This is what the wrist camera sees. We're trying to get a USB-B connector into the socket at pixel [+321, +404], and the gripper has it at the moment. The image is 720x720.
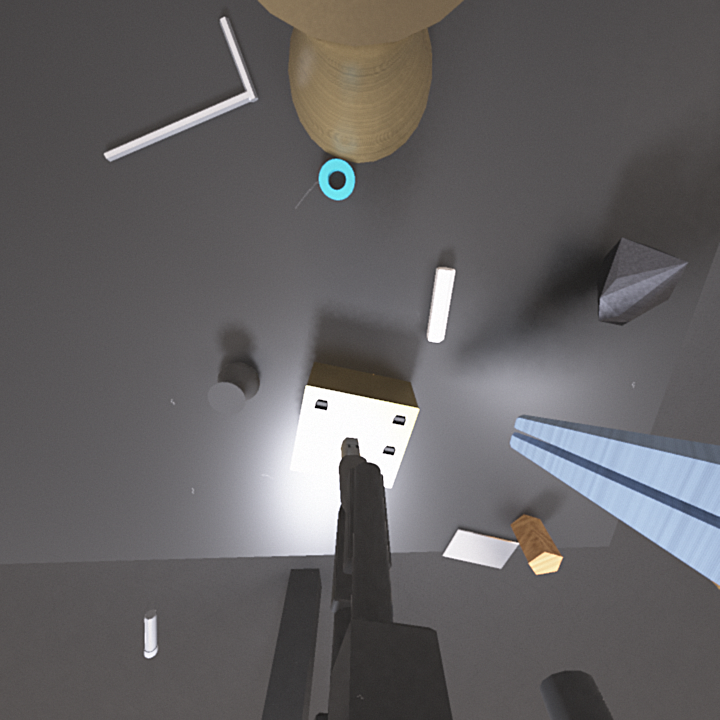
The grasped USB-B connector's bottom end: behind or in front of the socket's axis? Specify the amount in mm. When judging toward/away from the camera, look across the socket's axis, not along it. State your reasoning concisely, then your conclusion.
Tip at (350, 442), socket at (321, 404)
Gap along the axis ≈ 47.7 mm
Pushed straight in, it lands at (352, 391)
Its miss has a component of 16.7 px toward the viewer
Scale that way ≈ 1.48 px/mm
Offset = 16.7 / 1.48 = 11.3 mm
Answer: in front, 11.3 mm

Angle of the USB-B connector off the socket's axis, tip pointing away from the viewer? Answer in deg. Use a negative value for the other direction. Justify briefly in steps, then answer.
If it were straight, the USB-B connector would be seen about 37° from end-on
It's seen about 47° from end-on
Its tail end leans 47 - 37 = 10° away from the viewer, so its tip points toward the viewer
Answer: -10

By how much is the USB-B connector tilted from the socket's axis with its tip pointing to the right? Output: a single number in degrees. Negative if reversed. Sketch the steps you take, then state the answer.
Tip at (350, 442)
10 mm back along its center line: (352, 459)
If it were straight, that would be at (349, 456)
The difference has a component of 3.0 px to the right
At about 2.34 px/mm, that's 3.0 / 2.34 = 1.3 mm
Its tail end leans asin(1.3 / 10) = 7° that way, so its tip points to the left
Answer: -7

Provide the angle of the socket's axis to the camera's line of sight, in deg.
32°

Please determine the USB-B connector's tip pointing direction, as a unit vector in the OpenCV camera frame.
[-0.10, -0.54, 0.83]
